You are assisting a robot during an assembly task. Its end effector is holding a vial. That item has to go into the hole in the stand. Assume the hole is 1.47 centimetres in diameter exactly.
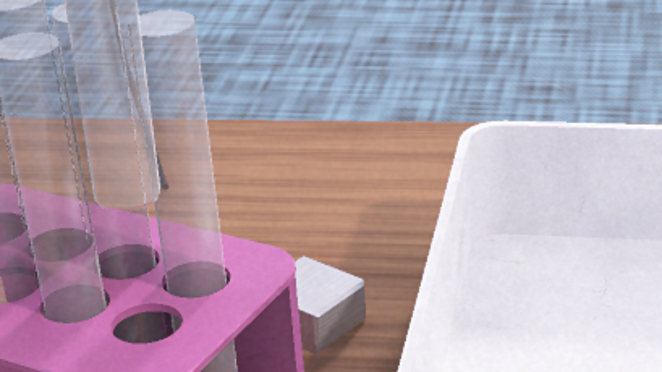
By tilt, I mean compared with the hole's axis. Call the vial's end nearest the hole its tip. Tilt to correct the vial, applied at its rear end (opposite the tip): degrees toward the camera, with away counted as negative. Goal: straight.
5°
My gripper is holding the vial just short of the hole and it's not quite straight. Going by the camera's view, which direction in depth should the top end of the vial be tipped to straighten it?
Toward the camera
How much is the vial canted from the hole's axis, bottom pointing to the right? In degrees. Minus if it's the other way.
-1
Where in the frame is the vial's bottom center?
[128, 199]
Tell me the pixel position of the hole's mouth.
[146, 323]
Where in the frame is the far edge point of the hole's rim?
[143, 304]
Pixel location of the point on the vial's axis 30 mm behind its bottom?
[107, 46]
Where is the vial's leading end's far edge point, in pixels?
[126, 187]
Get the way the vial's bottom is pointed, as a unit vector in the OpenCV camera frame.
[0.06, 0.87, 0.50]
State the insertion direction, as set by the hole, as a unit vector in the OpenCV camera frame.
[0.07, 0.82, 0.57]
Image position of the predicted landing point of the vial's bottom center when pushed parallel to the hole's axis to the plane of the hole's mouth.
[148, 325]
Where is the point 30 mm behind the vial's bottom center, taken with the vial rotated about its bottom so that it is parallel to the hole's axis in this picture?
[104, 52]
